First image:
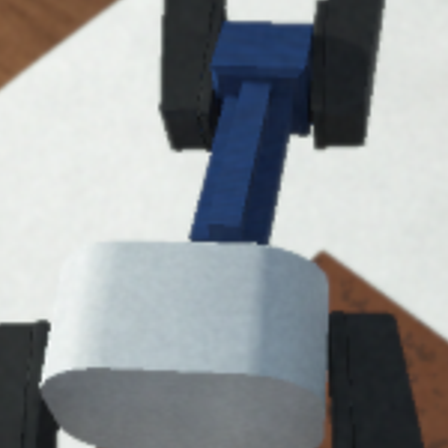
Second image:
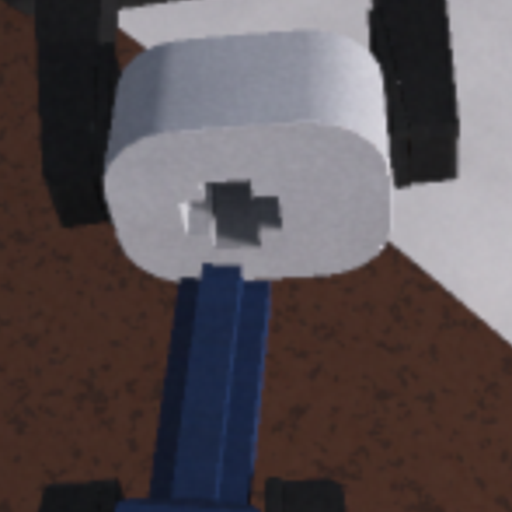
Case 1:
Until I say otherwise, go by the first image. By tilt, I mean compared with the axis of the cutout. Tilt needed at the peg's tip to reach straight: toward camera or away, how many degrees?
Away, 5°
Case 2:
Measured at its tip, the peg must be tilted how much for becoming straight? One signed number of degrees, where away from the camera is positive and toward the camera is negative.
+5°
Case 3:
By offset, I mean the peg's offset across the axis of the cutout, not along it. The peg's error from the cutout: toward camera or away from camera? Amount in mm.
Away from camera, 1.9 mm.
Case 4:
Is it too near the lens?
No
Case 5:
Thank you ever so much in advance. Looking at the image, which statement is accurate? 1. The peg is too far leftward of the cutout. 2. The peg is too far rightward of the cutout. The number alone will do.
2
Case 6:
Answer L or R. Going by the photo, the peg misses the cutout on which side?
R
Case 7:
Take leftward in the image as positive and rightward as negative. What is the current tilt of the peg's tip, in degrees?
6°
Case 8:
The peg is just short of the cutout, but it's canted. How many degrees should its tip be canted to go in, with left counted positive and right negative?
-6°
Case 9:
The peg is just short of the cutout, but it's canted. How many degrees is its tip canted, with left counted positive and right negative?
+6°
